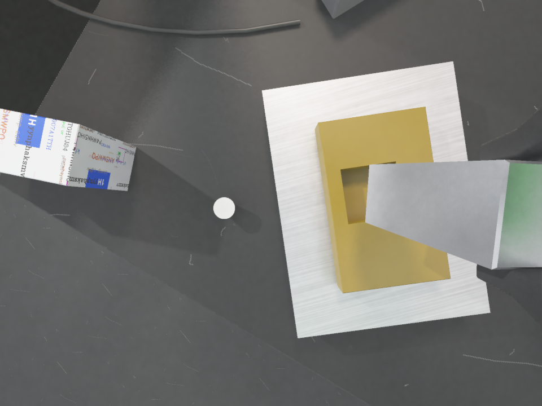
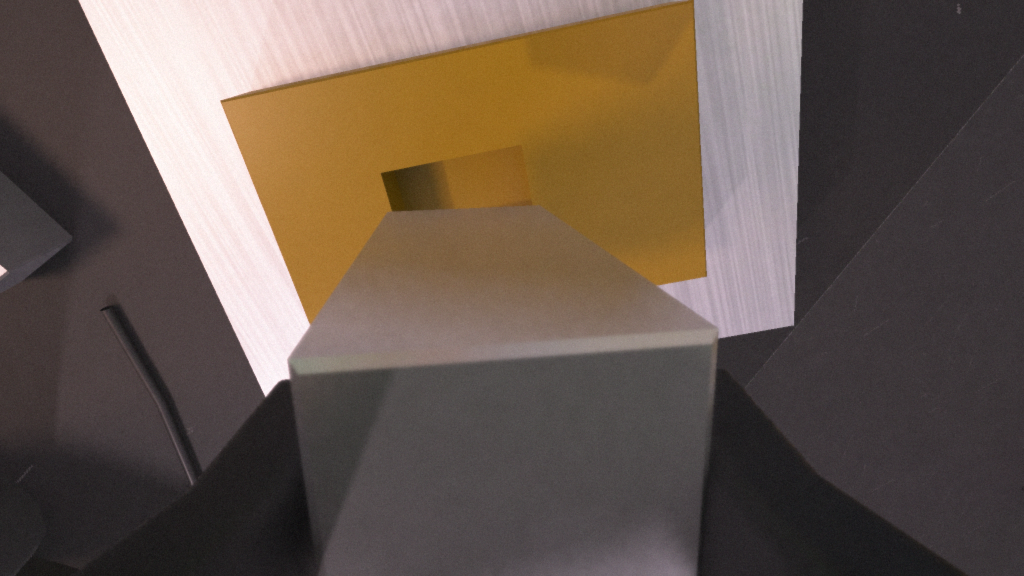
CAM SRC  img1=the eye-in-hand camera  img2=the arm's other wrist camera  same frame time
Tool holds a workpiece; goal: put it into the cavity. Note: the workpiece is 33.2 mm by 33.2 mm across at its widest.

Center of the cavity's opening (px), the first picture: (372, 192)
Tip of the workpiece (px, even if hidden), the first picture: (393, 194)
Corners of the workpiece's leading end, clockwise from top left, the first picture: (370, 166), (420, 168), (415, 221), (366, 220)
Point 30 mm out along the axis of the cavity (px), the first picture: (387, 191)
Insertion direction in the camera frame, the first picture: [0.02, 0.00, 1.00]
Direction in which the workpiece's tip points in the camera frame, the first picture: [-0.15, -0.11, 0.98]
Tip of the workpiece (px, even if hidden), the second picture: (468, 280)
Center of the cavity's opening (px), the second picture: (466, 226)
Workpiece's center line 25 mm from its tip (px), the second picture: (474, 314)
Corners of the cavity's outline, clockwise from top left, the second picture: (380, 172), (521, 144), (545, 274), (418, 298)
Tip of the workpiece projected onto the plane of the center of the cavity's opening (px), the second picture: (474, 224)
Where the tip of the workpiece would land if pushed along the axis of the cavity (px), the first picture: (372, 196)
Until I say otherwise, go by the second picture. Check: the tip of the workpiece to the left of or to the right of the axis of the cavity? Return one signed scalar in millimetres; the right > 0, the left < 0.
2
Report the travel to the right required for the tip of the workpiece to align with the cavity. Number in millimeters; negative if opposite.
-2
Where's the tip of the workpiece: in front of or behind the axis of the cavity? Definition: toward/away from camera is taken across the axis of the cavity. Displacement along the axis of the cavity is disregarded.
In front
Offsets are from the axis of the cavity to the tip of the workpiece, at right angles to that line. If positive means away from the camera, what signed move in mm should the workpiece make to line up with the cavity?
+1 mm
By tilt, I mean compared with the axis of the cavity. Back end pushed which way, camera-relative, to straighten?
Away from the camera.
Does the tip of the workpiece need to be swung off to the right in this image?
Yes.
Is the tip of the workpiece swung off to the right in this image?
No.
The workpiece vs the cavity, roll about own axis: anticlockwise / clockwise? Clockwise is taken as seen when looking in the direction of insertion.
Clockwise
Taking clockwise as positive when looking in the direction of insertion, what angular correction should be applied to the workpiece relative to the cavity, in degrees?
-10°
